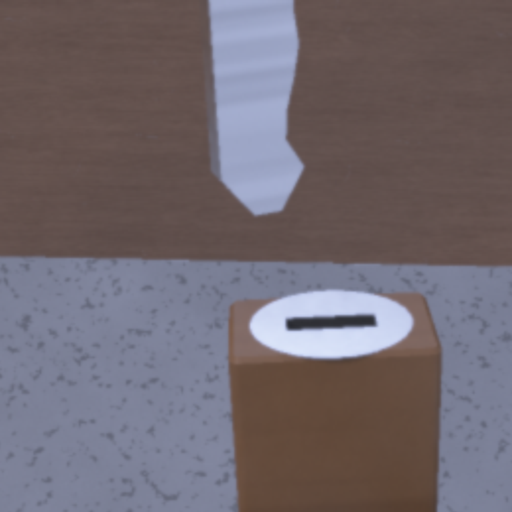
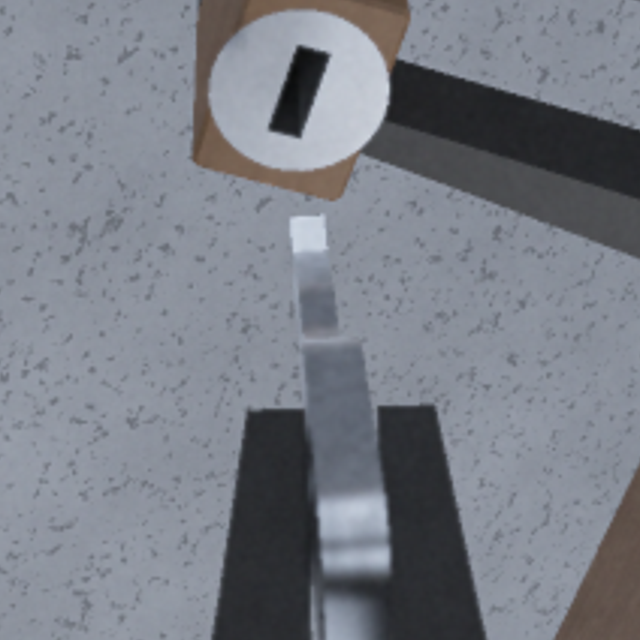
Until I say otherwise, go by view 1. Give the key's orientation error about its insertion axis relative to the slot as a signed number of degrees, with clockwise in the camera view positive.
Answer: -20°
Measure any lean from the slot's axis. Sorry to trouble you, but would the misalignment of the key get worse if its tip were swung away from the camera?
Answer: Yes
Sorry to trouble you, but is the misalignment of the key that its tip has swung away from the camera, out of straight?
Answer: Yes
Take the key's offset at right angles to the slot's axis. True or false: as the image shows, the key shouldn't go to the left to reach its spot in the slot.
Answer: True
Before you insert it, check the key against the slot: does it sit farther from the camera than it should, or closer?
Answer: Closer
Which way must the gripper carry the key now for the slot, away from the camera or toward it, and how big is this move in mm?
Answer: Away from the camera, 2 mm.
